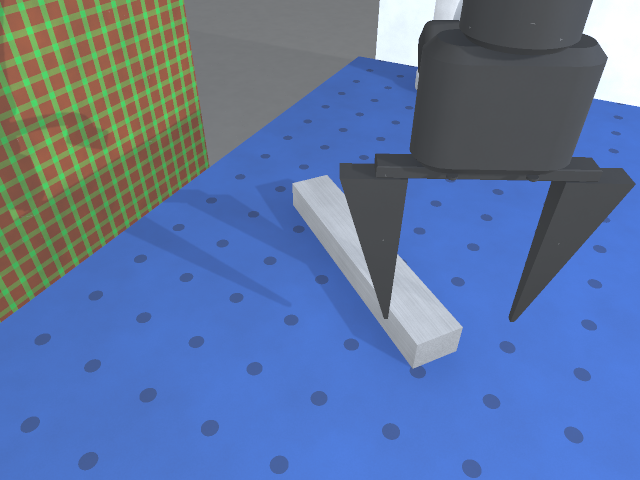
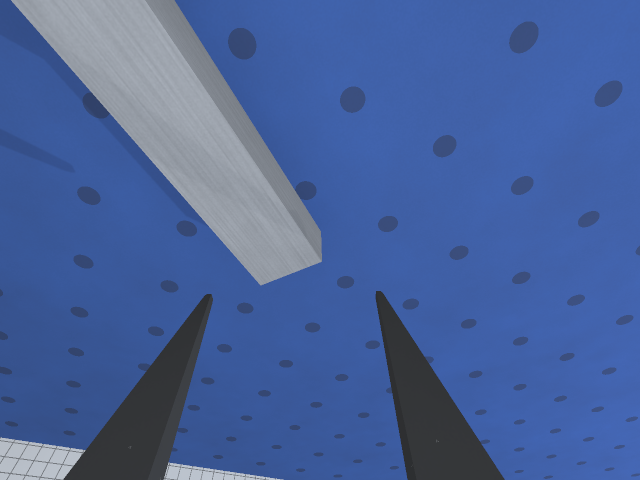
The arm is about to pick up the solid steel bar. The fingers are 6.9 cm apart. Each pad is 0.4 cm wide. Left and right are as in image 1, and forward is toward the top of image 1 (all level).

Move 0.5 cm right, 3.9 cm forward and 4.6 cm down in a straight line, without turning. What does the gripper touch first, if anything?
The solid steel bar
